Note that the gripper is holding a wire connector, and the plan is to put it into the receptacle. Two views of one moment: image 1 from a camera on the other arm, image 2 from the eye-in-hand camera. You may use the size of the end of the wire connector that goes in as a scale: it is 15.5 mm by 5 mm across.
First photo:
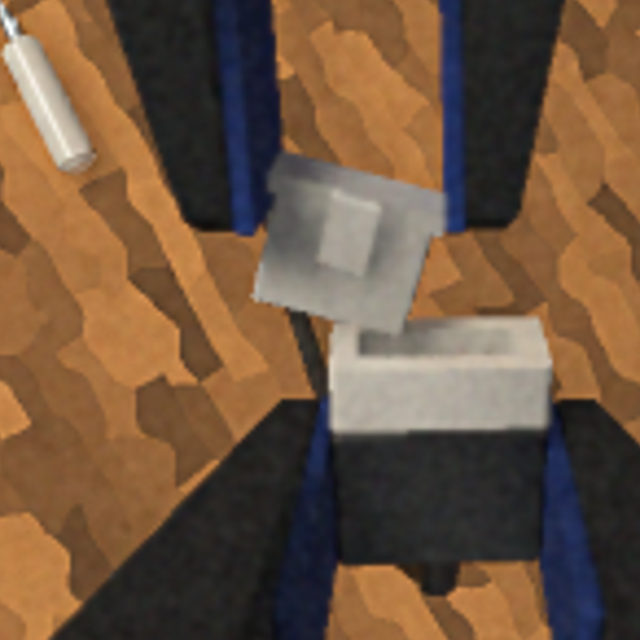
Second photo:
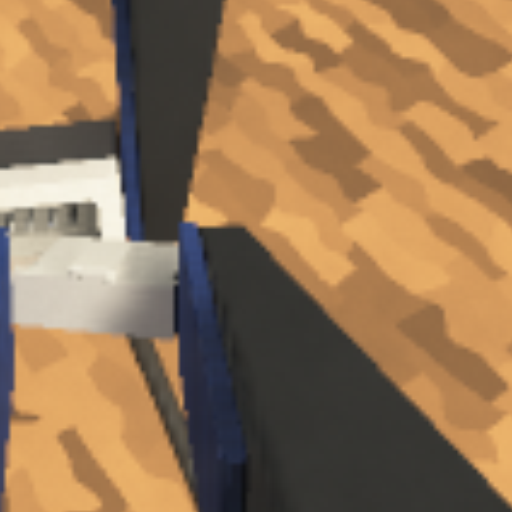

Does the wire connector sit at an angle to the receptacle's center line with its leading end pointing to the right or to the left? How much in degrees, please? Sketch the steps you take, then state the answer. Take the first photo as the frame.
Leading end at (330, 307)
10 mm back along its center line: (352, 222)
If it were straight, that would be at (326, 215)
The difference has a component of 25.9 px to the right
At about 10.27 px/mm, that's 25.9 / 10.27 = 2.5 mm
Its rear end leans asin(2.5 / 10) = 14° that way, so its leading end points to the left
So: Left, 14°
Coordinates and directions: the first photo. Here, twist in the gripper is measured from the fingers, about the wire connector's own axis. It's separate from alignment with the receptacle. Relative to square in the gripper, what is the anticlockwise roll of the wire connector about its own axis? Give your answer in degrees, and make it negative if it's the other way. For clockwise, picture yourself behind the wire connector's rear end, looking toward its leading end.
-1
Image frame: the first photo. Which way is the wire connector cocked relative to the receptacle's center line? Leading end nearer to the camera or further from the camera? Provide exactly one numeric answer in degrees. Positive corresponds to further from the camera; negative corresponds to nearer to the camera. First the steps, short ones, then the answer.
If it were straight, the wire connector would be seen about 64° from end-on
It's seen about 59° from end-on
Its rear end leans 64 - 59 = 5° nearer to the camera, so its leading end points further from the camera
So: 5
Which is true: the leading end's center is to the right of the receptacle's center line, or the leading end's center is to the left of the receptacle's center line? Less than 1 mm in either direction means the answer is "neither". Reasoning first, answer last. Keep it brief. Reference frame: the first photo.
Leading end at (330, 307), receptacle at (438, 342)
Gap along the axis ≈ 2.3 mm
Pushed straight in, it lands at (331, 327)
Its miss has a component of 107.3 px to the left
Scale that way ≈ 9.91 px/mm
Offset = 107.3 / 9.91 = 10.8 mm
So: Left
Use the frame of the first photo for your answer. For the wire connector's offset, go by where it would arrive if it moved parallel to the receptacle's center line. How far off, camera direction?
3.9 mm too far from the camera.
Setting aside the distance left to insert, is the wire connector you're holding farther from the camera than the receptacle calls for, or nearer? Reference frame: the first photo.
Farther
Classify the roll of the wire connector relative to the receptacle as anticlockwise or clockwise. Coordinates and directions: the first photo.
Clockwise
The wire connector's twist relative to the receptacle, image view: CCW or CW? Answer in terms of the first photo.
CW
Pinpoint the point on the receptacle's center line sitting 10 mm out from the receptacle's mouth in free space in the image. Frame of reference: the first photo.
(439, 250)
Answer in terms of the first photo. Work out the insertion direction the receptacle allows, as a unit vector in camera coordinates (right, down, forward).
[0.00, 0.92, 0.40]
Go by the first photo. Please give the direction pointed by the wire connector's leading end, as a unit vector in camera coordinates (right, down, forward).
[-0.26, 0.84, 0.47]
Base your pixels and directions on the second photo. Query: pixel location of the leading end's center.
(127, 261)
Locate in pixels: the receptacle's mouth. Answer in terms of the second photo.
(28, 231)
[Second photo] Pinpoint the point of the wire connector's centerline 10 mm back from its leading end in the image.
(102, 291)
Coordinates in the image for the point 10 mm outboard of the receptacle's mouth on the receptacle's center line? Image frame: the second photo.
(21, 267)
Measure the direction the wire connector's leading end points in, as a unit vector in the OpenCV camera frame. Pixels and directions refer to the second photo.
[0.29, -0.19, 0.94]
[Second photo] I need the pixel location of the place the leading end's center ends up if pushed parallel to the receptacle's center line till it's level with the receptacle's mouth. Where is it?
(127, 253)
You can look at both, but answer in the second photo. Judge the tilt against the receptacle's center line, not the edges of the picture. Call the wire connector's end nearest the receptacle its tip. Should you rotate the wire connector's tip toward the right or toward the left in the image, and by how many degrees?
Toward the left, 16°
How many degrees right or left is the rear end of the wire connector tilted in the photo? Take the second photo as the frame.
16° left.
